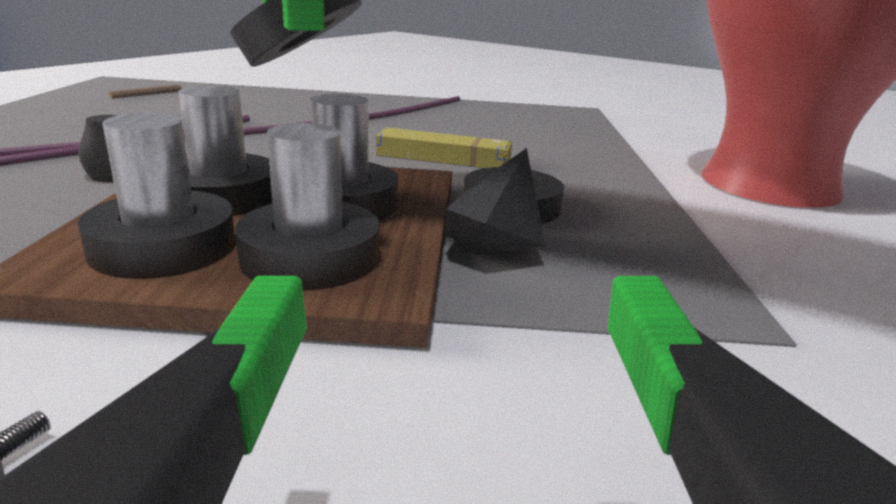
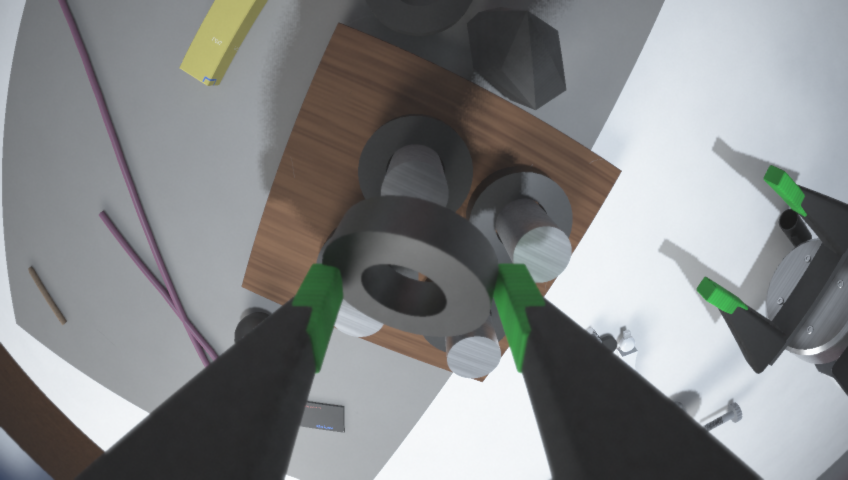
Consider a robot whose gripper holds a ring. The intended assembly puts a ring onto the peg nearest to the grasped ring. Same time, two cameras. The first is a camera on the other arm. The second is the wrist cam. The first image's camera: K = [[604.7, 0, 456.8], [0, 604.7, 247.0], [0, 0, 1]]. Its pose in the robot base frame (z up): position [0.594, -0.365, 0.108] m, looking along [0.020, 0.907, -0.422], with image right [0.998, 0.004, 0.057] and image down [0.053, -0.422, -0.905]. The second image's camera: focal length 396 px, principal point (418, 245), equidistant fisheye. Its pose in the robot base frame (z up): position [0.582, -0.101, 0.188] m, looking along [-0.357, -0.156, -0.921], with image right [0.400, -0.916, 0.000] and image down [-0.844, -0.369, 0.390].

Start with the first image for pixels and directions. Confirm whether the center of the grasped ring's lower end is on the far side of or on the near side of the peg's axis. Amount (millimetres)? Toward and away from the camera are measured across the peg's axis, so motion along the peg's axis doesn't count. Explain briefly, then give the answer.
The first image: leading end at (307, 35), peg at (339, 99)
The second image: leading end at (416, 256), peg at (414, 194)
Let g be the gap along the axis, d the offset away from the first image's camera, and s the offset to the right in the first image
s ≈ -11.7 mm
In the first image it looks 23.7 mm out along the axis: 0.98 g + 0.2 d = 23.7
In the second image it looks 1.2 mm across the axis (right is positive): -0.99 d + 0.17 s = 1.2
Solving: g = 24.8 mm, d = -3.2 mm
=> near side, 3.2 mm
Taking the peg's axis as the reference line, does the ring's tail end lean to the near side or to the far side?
far side
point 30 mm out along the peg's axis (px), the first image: (337, 21)
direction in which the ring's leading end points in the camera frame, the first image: [0.48, 0.83, 0.29]
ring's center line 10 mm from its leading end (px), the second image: (406, 283)
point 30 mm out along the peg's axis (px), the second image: (413, 223)
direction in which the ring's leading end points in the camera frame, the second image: [0.28, -0.75, 0.60]
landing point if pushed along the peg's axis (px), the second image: (416, 227)
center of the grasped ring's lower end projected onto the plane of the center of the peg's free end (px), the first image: (310, 100)
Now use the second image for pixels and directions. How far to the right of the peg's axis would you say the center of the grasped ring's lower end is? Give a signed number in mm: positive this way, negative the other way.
1.0
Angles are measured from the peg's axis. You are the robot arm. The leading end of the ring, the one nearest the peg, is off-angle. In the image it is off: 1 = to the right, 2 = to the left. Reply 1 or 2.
1
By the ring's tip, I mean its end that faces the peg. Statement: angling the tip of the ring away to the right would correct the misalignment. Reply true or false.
false
